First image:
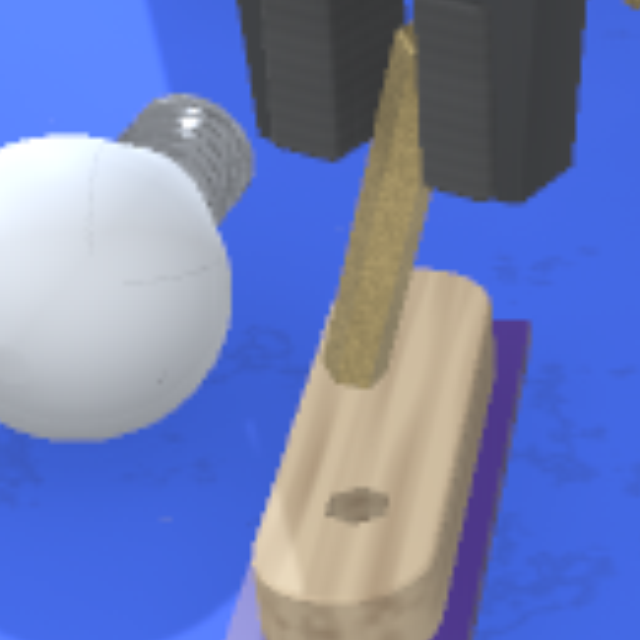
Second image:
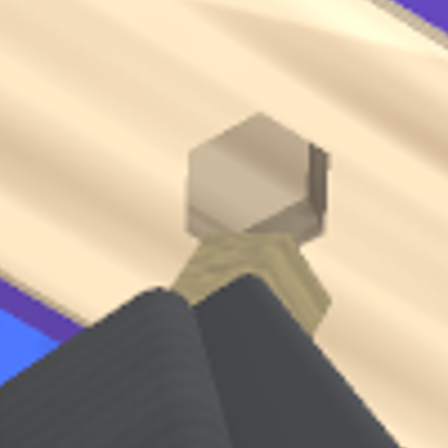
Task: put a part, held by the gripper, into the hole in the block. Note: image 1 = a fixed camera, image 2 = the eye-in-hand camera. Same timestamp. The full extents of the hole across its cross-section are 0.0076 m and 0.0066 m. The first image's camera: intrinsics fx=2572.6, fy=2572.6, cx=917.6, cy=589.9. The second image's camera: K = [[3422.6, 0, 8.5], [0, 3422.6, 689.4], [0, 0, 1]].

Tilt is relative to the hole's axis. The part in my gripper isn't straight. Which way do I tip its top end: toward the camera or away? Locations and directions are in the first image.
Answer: Away from the camera.
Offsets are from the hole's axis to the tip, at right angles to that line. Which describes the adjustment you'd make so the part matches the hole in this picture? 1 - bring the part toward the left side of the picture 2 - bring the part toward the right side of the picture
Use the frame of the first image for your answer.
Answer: 1
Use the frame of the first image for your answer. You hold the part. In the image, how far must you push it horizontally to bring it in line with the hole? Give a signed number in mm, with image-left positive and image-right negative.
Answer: +1.0 mm
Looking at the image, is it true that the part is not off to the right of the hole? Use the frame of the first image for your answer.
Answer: No
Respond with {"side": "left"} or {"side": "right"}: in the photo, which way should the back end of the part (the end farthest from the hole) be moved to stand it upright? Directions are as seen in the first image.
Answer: {"side": "left"}
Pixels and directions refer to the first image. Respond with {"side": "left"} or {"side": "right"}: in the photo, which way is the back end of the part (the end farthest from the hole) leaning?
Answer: {"side": "right"}
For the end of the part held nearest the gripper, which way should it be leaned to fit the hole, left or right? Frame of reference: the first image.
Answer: left
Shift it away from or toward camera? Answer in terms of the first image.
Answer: Away
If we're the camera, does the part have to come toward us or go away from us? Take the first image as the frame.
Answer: away from us
